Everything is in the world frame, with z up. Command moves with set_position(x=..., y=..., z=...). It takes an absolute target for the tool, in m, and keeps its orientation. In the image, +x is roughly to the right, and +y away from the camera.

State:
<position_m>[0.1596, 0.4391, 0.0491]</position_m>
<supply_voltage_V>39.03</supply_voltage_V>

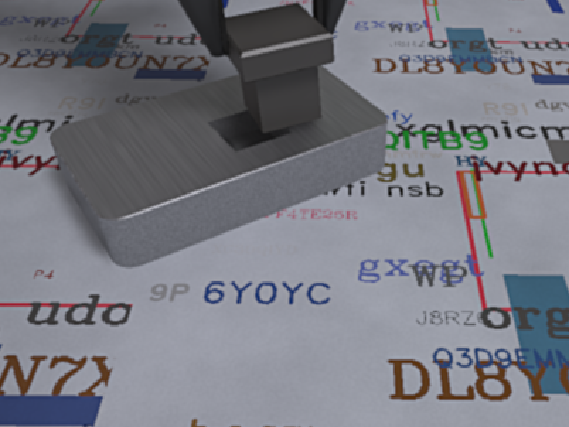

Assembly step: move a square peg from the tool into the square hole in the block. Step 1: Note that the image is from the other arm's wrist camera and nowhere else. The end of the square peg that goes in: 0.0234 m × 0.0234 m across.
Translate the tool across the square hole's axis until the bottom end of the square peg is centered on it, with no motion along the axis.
set_position(x=0.1468, y=0.4315, z=0.0491)

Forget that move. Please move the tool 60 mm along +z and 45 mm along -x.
set_position(x=0.1146, y=0.4391, z=0.1091)
